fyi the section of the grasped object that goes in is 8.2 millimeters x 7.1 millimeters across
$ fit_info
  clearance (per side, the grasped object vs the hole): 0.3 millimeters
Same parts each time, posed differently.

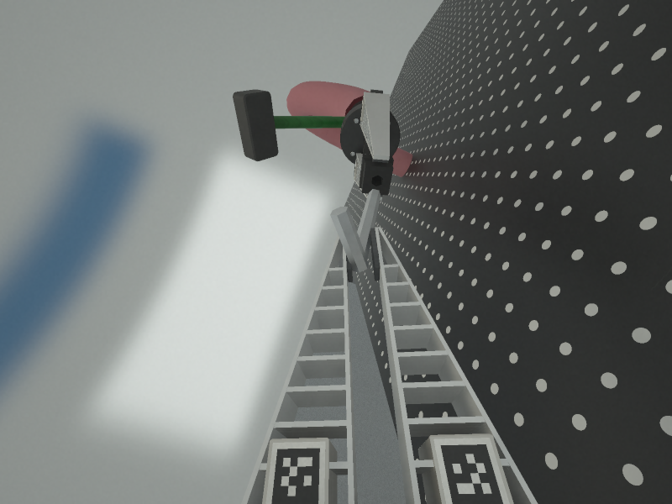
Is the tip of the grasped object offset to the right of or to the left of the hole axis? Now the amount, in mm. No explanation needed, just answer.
3.3 mm left
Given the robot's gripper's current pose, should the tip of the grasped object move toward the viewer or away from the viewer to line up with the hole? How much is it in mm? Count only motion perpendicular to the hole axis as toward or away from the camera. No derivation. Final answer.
0.8 mm away
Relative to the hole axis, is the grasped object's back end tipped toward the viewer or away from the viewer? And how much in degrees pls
3 degrees toward
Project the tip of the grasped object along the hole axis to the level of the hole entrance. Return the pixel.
(372, 180)

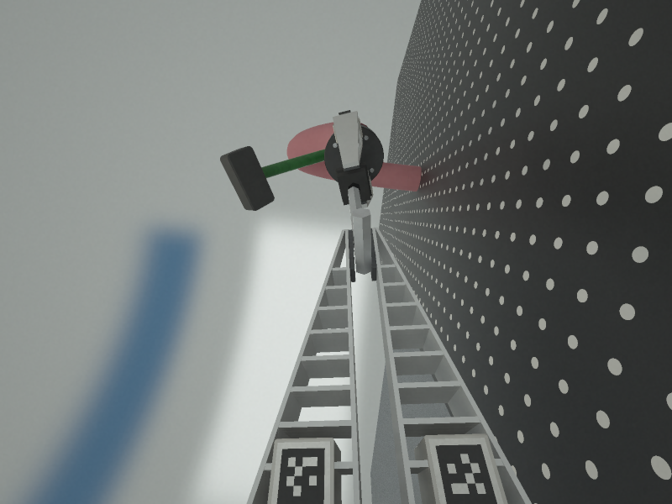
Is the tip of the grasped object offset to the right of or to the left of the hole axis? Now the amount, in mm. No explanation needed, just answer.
0.7 mm left
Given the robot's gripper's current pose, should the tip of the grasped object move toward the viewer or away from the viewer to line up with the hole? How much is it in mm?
1.6 mm away
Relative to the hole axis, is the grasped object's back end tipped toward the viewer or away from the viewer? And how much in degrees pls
9 degrees away
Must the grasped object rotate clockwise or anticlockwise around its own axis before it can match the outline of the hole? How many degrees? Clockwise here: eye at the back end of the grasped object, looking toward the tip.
8 degrees anticlockwise
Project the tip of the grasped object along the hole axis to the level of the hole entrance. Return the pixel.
(353, 186)

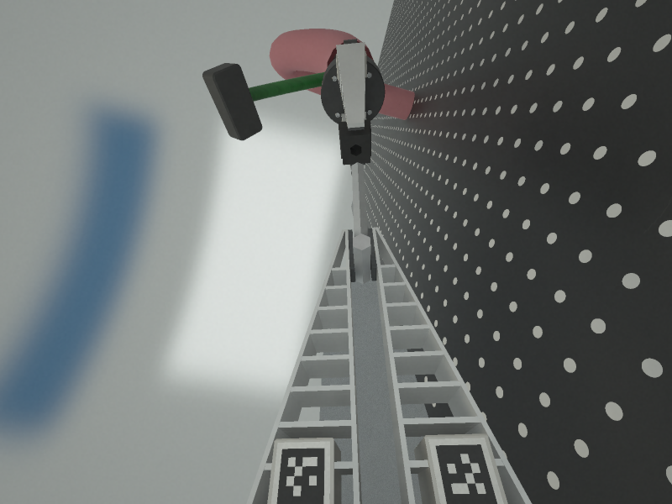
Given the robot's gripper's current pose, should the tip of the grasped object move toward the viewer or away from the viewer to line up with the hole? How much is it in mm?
4.1 mm away
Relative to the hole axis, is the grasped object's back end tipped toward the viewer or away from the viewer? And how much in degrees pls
12 degrees away
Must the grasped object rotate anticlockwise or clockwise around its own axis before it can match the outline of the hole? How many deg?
0 degrees
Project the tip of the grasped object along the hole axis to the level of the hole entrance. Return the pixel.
(355, 144)

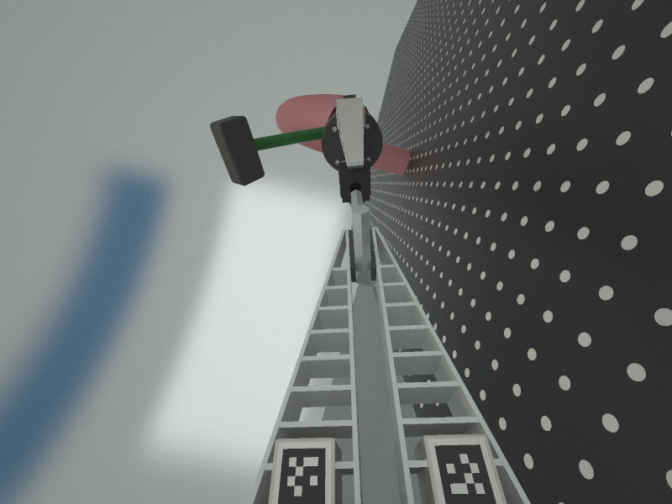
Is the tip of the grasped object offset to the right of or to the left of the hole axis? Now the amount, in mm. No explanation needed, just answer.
0.0 mm
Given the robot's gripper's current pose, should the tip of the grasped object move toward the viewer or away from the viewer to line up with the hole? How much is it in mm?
0.0 mm
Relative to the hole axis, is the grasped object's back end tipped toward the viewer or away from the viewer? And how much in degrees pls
0 degrees
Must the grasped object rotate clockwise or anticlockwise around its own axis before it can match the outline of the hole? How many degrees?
0 degrees
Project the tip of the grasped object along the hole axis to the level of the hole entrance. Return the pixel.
(355, 188)
